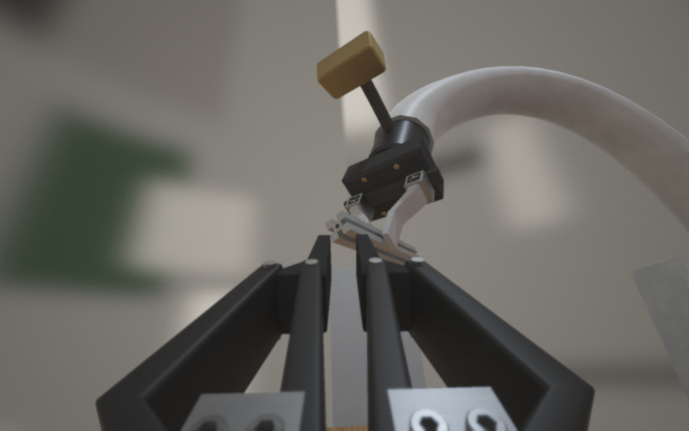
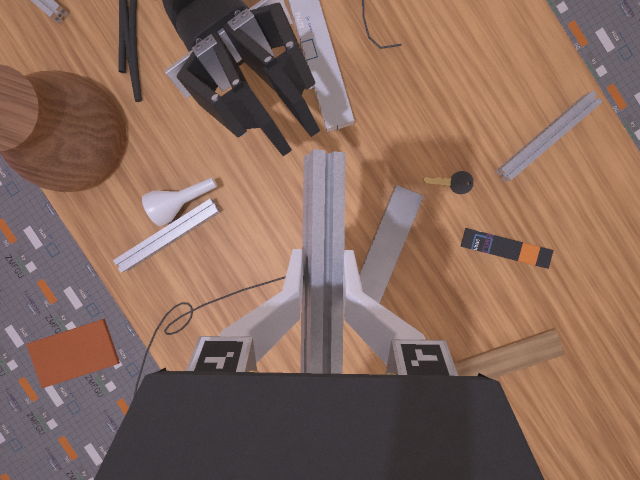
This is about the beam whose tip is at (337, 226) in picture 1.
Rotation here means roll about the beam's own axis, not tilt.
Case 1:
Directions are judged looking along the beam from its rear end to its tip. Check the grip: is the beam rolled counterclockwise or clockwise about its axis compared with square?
Clockwise
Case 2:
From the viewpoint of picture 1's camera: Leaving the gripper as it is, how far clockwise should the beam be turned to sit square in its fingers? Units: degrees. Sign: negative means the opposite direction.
+19
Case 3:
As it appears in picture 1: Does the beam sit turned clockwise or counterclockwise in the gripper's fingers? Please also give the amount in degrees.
19 degrees counterclockwise
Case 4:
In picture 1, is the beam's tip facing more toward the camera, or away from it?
Toward
